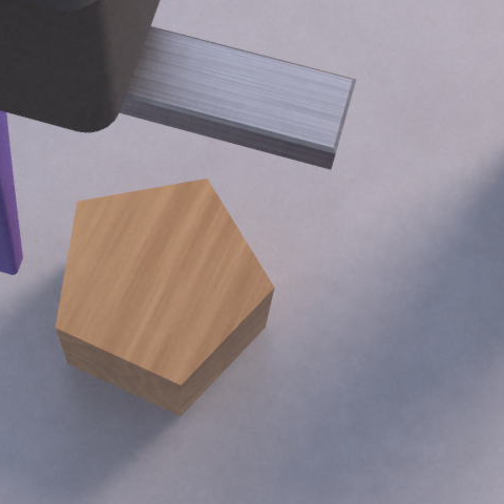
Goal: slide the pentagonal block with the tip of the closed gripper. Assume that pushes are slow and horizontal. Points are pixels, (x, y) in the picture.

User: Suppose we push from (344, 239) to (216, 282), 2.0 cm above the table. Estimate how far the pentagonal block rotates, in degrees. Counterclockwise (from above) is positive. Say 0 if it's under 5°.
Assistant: 0
